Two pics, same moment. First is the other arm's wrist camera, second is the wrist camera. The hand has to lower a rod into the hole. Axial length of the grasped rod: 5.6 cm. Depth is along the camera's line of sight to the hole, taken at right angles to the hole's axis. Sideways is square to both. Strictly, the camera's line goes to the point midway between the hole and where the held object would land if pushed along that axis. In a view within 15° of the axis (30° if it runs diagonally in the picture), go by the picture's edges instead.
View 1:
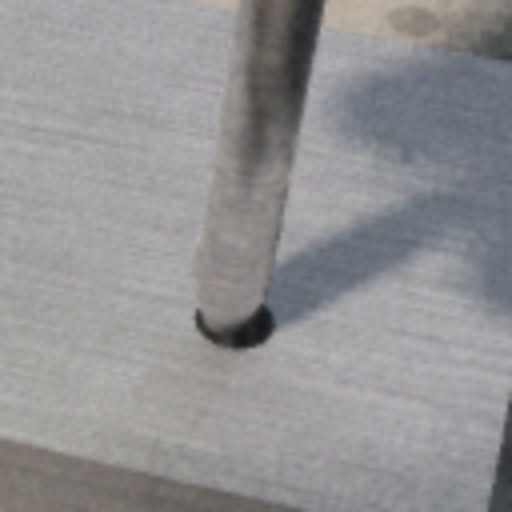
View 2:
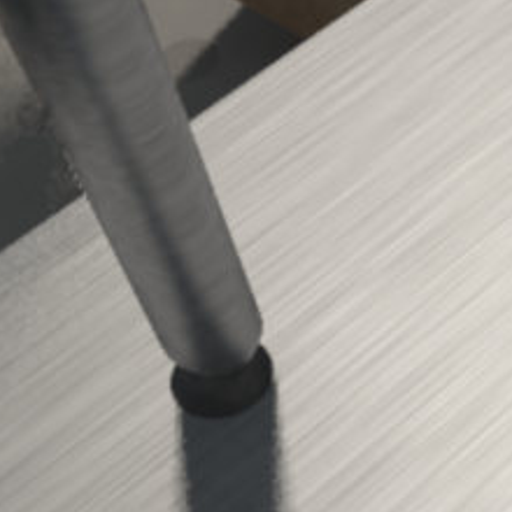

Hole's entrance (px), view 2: (222, 376)
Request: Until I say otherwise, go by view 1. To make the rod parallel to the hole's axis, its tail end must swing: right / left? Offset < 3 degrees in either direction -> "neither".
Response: neither
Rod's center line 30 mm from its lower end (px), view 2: (86, 44)
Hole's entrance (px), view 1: (234, 321)
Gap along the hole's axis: 0.3 mm
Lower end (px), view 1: (223, 322)
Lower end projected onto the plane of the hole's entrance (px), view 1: (223, 324)
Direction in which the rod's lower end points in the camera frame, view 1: [0.00, 0.69, 0.72]
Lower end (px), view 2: (225, 360)
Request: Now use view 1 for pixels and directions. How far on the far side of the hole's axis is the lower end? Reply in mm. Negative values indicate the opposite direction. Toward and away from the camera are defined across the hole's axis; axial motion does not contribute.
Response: -0.6
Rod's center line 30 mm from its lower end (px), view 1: (280, 6)
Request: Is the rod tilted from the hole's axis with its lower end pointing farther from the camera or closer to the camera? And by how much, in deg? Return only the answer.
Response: Closer, 5 degrees
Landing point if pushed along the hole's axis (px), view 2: (226, 362)
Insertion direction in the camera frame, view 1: [0.01, 0.63, 0.77]
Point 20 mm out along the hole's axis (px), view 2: (114, 179)
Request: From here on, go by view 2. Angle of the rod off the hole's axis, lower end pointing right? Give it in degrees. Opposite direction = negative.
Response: -2
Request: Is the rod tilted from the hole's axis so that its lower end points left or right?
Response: Left
